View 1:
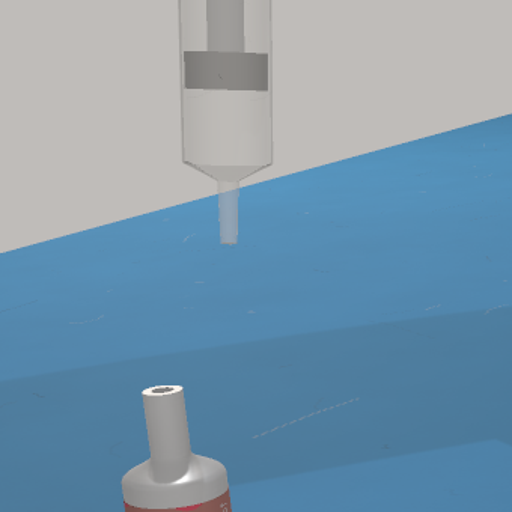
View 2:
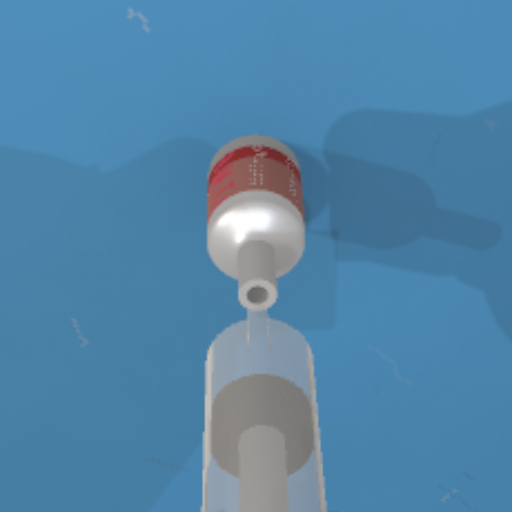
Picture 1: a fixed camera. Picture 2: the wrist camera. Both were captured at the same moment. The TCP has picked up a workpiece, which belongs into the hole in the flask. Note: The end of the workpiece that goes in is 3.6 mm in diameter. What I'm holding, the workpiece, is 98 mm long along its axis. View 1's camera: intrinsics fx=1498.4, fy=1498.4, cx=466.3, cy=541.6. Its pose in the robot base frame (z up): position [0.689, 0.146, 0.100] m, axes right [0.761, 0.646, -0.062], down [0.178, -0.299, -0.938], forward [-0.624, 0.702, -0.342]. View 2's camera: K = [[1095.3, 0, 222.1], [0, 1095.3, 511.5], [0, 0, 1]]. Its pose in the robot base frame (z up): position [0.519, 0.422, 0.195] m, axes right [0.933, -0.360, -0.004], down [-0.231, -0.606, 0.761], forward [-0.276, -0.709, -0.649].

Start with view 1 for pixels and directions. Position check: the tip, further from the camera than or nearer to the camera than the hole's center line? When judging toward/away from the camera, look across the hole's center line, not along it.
further
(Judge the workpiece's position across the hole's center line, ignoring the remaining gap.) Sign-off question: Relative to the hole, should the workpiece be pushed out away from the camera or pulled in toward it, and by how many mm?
In toward the camera, 5.4 mm
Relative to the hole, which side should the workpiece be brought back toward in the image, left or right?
Left
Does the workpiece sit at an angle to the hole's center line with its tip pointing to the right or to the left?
left
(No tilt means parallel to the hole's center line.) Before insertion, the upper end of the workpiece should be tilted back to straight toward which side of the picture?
Left
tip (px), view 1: [229, 243]
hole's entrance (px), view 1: [162, 390]
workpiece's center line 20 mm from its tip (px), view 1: [227, 124]
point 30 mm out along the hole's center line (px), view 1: [139, 217]
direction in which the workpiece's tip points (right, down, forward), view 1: [-0.03, 0.96, 0.29]
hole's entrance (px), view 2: [257, 295]
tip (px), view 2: [257, 311]
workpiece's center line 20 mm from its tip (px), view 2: [260, 389]
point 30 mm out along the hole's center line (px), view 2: [260, 412]
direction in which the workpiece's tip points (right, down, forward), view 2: [0.01, -0.69, 0.73]
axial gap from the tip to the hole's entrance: 23.5 mm
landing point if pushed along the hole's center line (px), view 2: [255, 221]
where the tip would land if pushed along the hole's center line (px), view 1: [244, 374]
